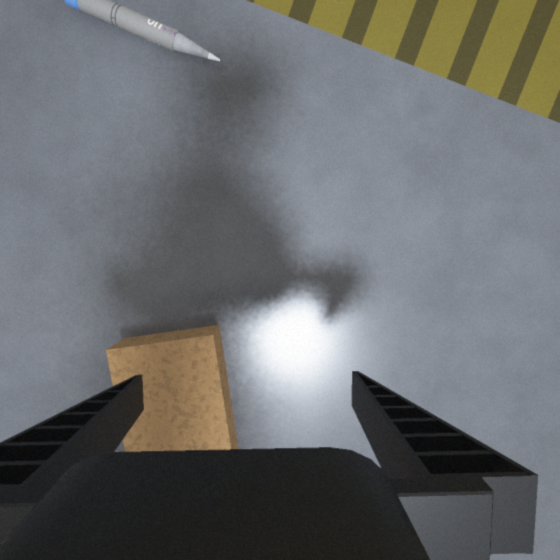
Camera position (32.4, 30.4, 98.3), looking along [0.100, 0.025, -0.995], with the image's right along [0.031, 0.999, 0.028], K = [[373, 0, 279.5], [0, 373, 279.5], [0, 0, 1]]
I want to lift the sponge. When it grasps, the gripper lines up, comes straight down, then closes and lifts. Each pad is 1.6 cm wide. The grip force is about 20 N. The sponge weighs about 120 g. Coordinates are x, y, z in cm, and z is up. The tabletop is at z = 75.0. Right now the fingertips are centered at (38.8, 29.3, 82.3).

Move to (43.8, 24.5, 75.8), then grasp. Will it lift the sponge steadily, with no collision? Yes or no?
Yes

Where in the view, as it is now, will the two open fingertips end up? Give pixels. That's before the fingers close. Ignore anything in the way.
(106, 430) and (255, 427)

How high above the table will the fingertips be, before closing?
0.8 cm
